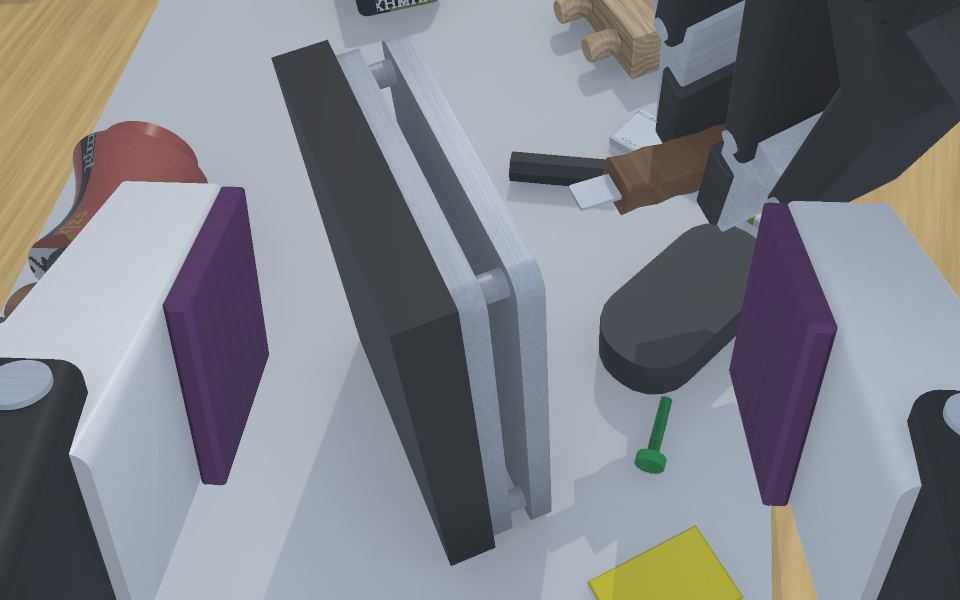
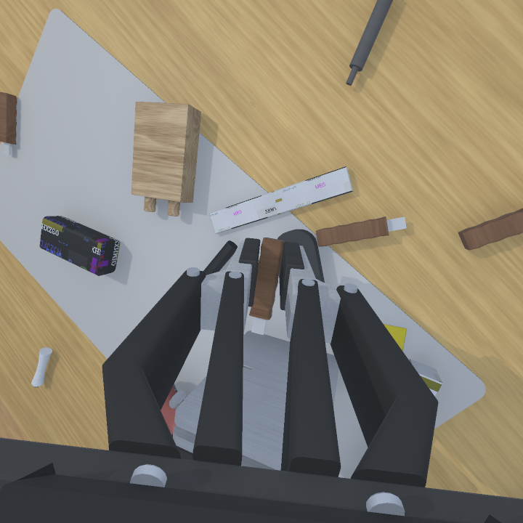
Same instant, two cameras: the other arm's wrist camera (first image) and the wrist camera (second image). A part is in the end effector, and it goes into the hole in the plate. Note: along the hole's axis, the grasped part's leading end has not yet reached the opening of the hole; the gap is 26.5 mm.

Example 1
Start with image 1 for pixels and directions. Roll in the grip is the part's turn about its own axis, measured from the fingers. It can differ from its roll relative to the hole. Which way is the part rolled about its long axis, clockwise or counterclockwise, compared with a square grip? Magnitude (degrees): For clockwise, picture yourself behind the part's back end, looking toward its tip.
clockwise, 12 degrees
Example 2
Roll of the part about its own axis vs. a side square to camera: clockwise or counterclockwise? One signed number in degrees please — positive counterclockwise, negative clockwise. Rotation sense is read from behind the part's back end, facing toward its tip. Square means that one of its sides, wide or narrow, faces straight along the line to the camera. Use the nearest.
-33
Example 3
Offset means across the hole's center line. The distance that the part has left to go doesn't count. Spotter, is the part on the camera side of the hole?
Yes
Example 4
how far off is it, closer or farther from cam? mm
closer, 9.9 mm
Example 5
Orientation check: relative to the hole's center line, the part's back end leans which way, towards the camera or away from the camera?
away
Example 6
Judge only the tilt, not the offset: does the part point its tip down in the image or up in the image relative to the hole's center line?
up
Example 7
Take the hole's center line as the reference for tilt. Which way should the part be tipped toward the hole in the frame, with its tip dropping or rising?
dropping
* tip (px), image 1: (574, 198)
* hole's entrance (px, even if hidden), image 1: (456, 243)
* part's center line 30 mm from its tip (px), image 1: (694, 162)
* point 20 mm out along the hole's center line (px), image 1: (538, 214)
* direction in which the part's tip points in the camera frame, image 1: [-0.92, 0.30, -0.24]
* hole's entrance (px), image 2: (246, 366)
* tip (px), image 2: (257, 333)
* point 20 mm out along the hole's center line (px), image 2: (251, 335)
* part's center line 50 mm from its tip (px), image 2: (274, 239)
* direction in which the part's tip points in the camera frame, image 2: [-0.17, 0.98, 0.12]
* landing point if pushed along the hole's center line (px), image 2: (250, 377)
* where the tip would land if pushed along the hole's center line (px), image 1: (462, 239)
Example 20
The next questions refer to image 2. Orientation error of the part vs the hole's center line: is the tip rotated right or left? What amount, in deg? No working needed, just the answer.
left, 1 degree
